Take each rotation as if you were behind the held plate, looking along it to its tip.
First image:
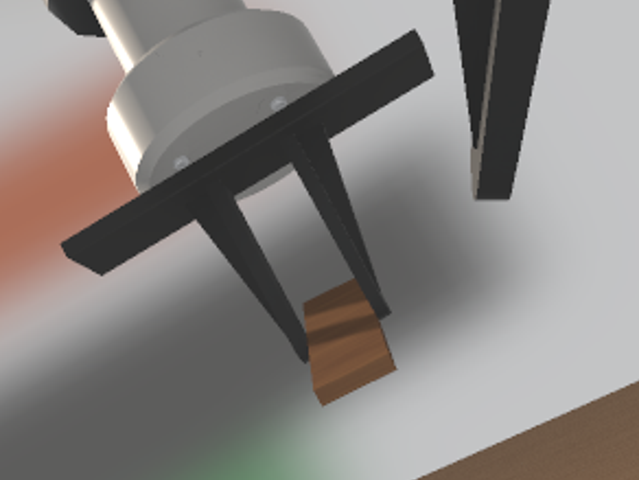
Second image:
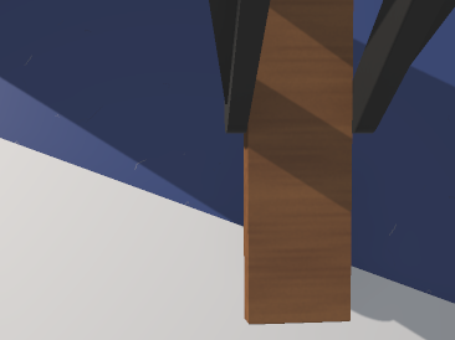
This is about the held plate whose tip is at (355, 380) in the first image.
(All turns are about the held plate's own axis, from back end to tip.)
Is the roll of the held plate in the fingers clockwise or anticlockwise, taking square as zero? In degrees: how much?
4 degrees anticlockwise
